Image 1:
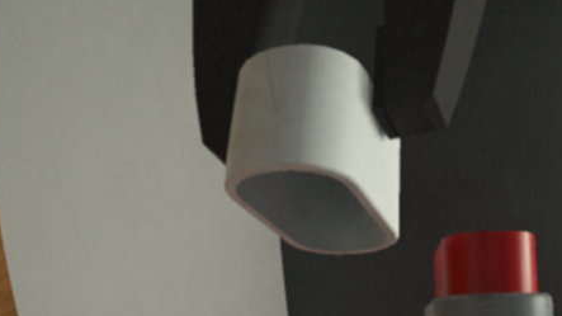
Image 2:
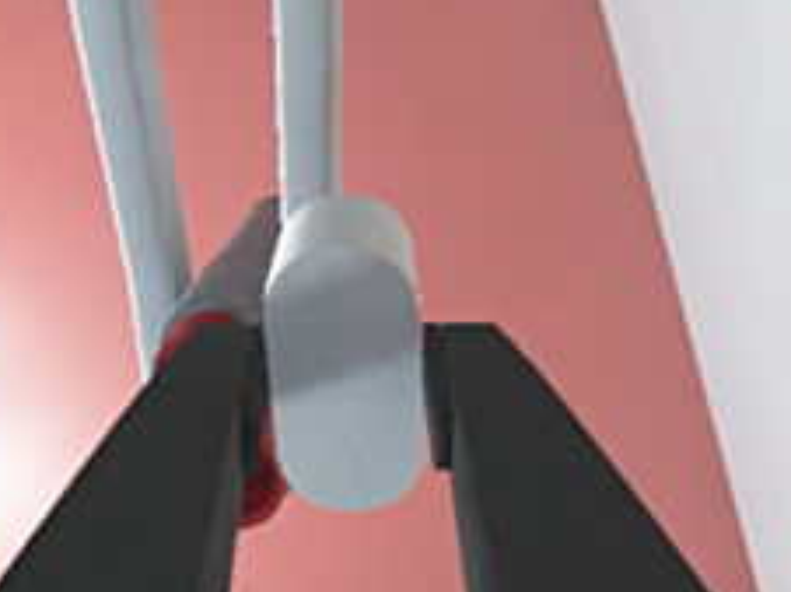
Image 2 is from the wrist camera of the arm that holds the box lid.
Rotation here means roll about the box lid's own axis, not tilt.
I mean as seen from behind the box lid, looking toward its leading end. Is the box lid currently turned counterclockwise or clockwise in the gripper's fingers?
counterclockwise

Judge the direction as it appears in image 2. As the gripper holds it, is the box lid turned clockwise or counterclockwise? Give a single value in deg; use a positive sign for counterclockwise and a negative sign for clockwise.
3

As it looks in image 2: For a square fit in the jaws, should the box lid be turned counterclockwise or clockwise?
clockwise

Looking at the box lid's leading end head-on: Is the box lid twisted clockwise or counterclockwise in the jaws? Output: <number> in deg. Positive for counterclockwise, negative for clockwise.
-3
